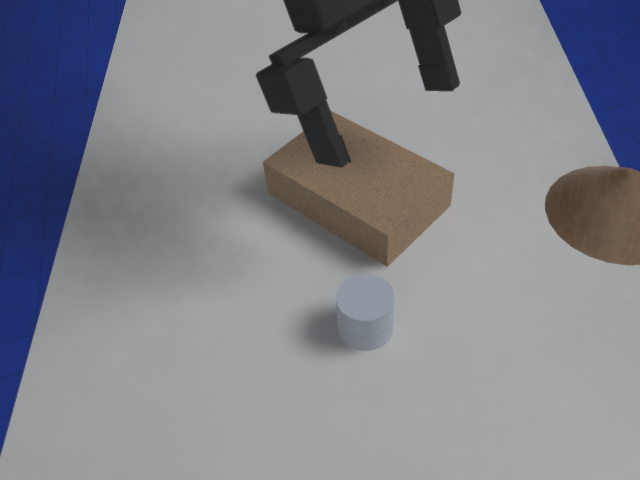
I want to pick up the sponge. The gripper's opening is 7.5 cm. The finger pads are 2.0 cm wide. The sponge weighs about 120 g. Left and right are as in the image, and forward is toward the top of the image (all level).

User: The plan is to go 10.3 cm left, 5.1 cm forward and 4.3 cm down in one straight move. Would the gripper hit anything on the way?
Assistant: No.
